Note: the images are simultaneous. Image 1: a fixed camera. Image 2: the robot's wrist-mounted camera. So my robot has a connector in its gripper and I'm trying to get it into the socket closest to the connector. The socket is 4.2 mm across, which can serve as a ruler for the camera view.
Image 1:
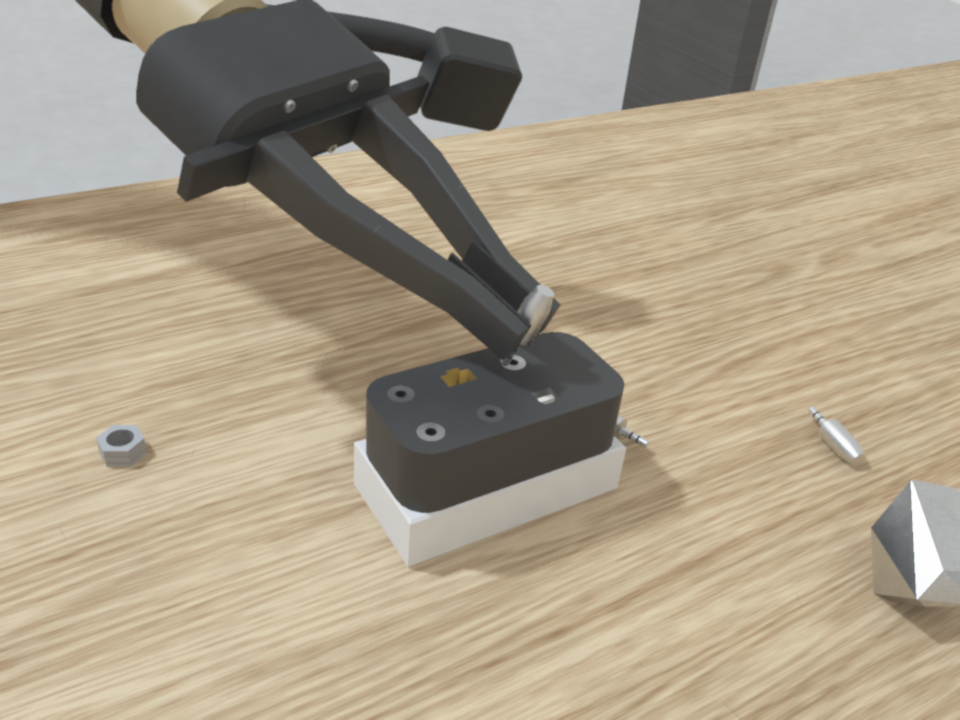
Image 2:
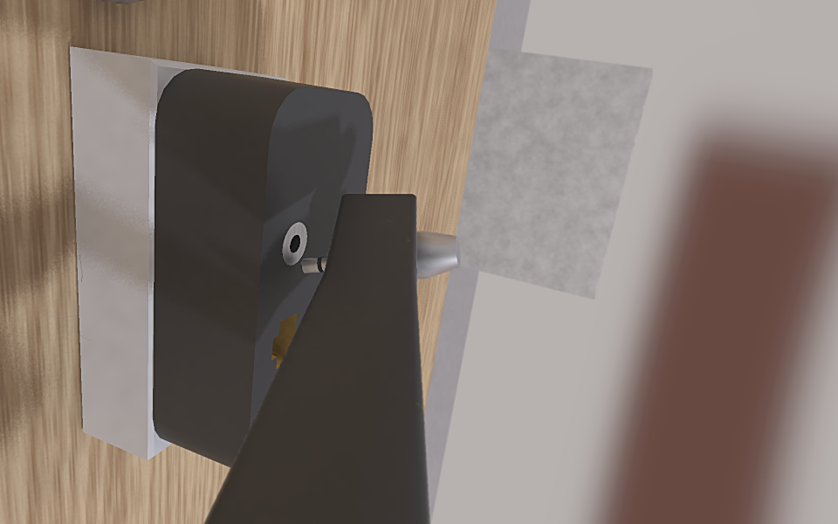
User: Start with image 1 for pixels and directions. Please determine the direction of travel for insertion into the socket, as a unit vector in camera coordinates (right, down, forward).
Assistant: [-0.08, 0.81, 0.58]

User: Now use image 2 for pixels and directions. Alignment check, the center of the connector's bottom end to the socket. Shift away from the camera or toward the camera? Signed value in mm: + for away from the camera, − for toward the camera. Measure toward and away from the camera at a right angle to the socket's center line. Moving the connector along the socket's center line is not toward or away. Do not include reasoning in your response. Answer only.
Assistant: -3

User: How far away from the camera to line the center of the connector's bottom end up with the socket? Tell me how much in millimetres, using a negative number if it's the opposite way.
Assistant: -3

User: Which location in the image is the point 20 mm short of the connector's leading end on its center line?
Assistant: (387, 258)

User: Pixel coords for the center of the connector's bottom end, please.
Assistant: (302, 266)

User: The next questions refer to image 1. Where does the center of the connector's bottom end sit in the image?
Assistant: (503, 364)

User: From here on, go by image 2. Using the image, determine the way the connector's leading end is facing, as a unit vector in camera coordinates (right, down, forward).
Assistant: [-0.97, 0.09, 0.21]

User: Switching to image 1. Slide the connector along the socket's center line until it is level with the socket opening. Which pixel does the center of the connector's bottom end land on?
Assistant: (503, 367)

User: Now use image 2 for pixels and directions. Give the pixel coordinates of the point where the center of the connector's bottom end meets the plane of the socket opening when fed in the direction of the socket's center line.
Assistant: (296, 264)

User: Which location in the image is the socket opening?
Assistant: (295, 243)

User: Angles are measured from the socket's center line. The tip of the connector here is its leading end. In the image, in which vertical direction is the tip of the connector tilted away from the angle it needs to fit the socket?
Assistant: Down

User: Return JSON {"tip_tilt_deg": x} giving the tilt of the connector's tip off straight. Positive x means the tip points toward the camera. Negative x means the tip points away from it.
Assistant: {"tip_tilt_deg": 4}

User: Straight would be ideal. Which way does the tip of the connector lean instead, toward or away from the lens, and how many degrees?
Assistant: Toward the lens, 4°

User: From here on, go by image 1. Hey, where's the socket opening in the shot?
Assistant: (513, 362)

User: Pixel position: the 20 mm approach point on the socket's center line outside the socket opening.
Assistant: (518, 318)

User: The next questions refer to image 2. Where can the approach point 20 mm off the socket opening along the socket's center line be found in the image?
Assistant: (375, 265)

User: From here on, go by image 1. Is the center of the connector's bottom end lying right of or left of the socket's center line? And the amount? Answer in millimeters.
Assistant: 3 mm left
